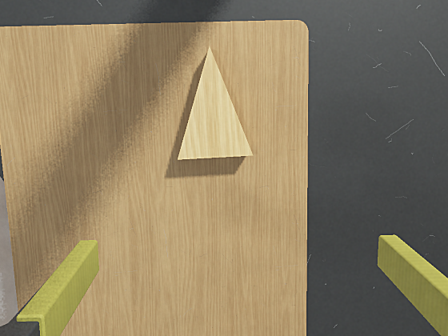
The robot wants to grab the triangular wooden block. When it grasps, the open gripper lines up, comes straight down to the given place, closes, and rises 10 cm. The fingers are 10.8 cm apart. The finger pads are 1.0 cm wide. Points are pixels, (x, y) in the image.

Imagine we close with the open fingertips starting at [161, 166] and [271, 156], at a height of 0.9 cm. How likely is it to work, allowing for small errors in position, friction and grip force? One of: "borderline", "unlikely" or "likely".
borderline
